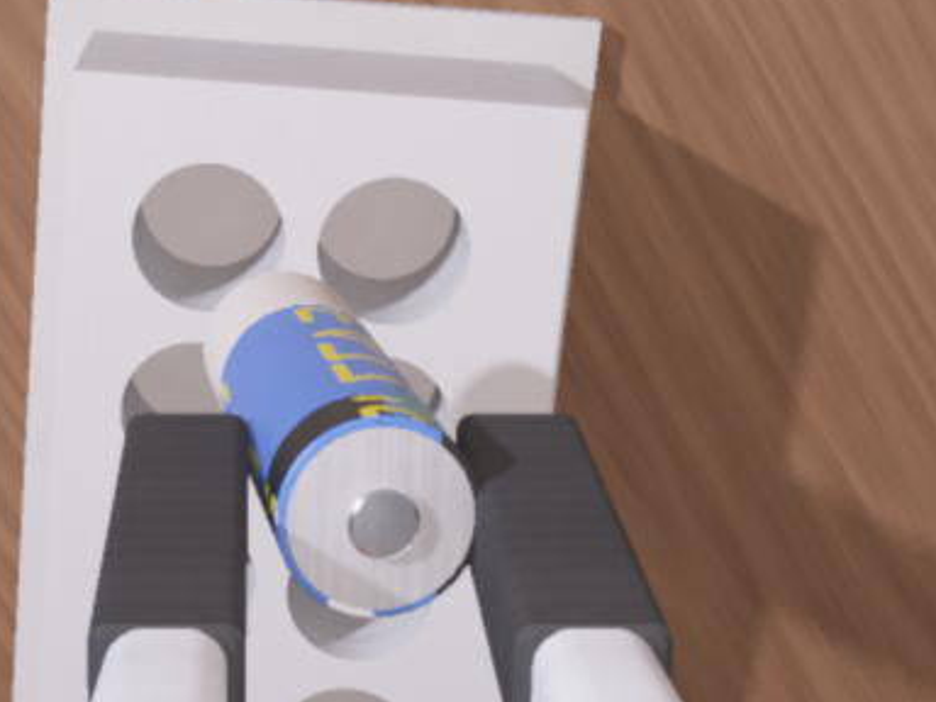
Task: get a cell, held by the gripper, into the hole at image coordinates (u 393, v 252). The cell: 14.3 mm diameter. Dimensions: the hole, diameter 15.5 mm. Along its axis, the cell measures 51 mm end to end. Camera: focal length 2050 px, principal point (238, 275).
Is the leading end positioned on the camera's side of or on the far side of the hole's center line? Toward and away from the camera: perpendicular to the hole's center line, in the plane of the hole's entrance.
far side
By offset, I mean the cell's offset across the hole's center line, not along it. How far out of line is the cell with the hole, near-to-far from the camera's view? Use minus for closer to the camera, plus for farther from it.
+2 mm
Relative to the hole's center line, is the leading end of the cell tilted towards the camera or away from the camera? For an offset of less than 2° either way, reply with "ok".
away
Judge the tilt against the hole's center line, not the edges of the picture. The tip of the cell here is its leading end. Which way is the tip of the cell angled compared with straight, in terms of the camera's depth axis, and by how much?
Away from the camera, 2.9°
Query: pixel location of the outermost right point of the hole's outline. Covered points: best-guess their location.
(469, 241)
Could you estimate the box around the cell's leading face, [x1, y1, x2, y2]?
[204, 271, 358, 422]
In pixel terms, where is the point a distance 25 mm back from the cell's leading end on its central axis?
(323, 420)
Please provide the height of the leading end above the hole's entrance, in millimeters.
22
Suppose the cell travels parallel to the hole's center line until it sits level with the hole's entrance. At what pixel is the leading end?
(279, 283)
